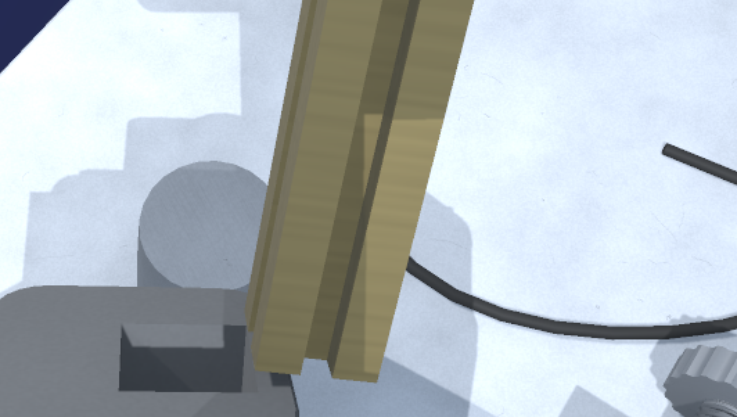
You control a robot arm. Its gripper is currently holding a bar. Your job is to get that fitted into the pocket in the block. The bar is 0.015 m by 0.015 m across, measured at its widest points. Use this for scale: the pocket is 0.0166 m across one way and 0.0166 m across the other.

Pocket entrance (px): (186, 356)
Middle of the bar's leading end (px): (307, 345)
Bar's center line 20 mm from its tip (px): (339, 199)
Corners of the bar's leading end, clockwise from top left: (244, 310), (354, 322), (376, 383), (254, 370)
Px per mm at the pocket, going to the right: 7.9
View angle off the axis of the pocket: 60°
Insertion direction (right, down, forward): [-0.05, 0.91, 0.42]
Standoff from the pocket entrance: 1.6 mm
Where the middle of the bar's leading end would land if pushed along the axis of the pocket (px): (306, 356)
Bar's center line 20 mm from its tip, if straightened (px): (322, 198)
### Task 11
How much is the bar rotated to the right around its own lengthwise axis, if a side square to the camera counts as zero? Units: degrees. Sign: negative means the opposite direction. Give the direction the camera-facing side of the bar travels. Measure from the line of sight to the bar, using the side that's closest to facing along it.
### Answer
14
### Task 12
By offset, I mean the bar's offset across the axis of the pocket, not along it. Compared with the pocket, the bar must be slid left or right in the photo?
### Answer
Left
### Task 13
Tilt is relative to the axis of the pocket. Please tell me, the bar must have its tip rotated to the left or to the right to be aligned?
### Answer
To the right.
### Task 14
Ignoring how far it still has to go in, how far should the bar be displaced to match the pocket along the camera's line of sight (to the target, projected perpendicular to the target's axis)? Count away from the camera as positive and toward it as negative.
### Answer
-2.3 mm
